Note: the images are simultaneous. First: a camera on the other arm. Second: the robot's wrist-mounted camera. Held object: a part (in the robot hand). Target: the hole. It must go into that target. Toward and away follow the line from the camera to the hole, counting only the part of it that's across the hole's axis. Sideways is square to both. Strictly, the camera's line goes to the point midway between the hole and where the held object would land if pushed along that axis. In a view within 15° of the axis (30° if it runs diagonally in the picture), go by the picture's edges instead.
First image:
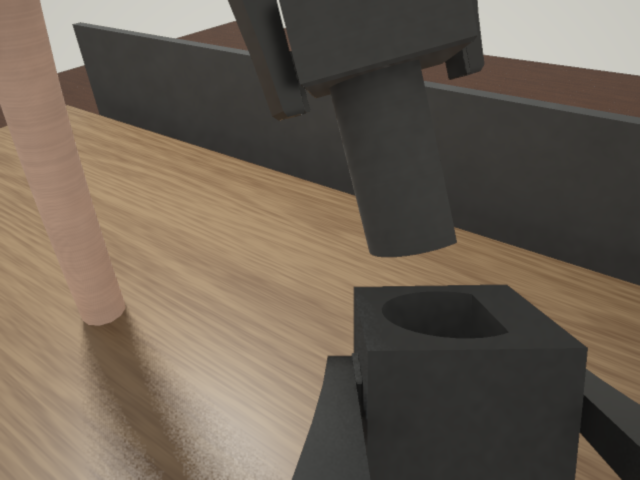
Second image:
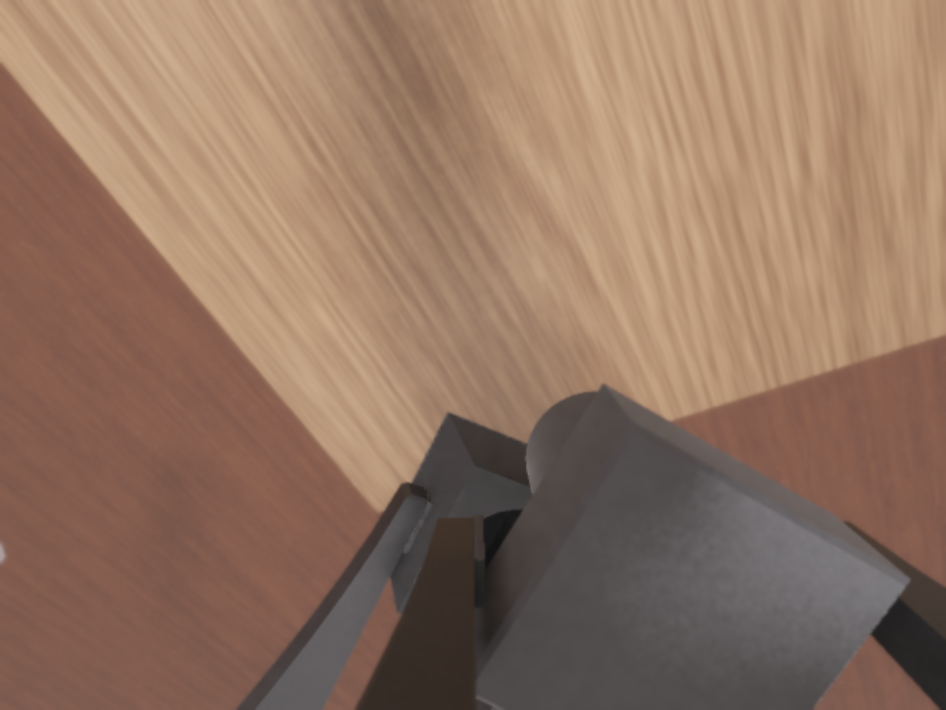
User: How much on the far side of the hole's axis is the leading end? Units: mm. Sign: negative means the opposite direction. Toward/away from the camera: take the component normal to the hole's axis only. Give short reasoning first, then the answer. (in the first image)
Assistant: The first image: leading end at (419, 240), hole at (449, 311)
The second image: leading end at (593, 457), hole at (510, 566)
Let g be the gap along the axis, d the offset away from the first image's camera, and s the offset to the right in the first image
s ≈ -8.9 mm
In the first image it looks 22.2 mm out along the axis: 0.94 g + 0.33 d + 0.01 s = 22.2
In the second image it looks 29.5 mm across the axis (right is positive): 0.89 d + 0.46 s = 29.5
Solving: g = 10.5 mm, d = 37.7 mm
Final answer: 37.7
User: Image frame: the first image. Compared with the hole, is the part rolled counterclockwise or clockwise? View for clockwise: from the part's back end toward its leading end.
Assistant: clockwise
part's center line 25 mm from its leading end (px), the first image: (402, 164)
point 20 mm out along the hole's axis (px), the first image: (452, 233)
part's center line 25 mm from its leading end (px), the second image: (613, 497)
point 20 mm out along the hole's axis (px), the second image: (531, 613)
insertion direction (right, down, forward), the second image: [-0.21, -0.30, 0.93]
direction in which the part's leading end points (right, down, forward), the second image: [-0.01, -0.20, 0.98]
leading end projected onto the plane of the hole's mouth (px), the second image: (579, 440)
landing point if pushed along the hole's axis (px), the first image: (418, 270)
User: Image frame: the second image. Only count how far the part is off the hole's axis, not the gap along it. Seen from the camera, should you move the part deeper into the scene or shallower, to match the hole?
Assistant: Deeper
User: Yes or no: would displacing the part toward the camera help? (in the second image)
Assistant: No
